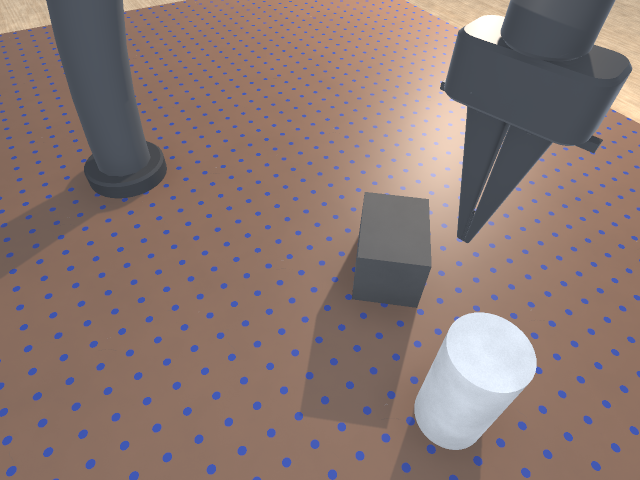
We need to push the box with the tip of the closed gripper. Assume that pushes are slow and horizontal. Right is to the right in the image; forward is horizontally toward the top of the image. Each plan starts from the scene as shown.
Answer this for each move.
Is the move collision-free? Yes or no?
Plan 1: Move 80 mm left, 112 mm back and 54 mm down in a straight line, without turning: Yes
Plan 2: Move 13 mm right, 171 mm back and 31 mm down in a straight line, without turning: No
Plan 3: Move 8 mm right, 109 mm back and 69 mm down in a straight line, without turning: No
